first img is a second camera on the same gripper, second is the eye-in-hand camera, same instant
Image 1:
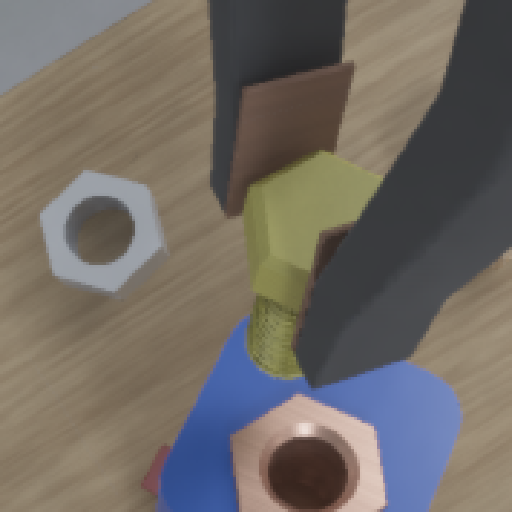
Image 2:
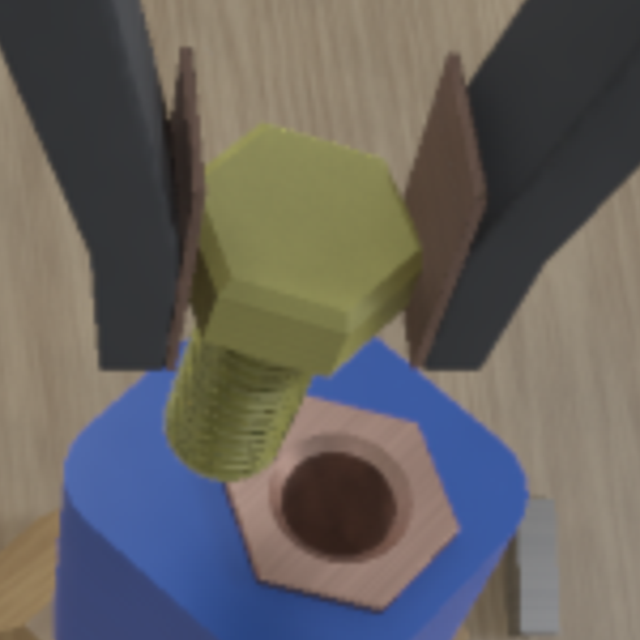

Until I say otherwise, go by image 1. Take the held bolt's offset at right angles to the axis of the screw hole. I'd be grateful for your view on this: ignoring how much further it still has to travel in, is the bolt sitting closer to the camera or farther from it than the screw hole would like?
farther
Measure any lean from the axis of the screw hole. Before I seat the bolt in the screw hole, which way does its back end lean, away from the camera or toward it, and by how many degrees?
Toward the camera, by 4 degrees.
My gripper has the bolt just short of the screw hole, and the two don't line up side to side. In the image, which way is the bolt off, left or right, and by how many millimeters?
Left, 12.1 mm
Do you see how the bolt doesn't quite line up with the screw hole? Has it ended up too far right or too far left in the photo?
It's ended up too far left.
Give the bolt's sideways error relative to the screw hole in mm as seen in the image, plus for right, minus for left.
-12.1 mm
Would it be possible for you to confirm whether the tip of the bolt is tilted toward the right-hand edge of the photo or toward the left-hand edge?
It is tilted toward the left-hand edge.
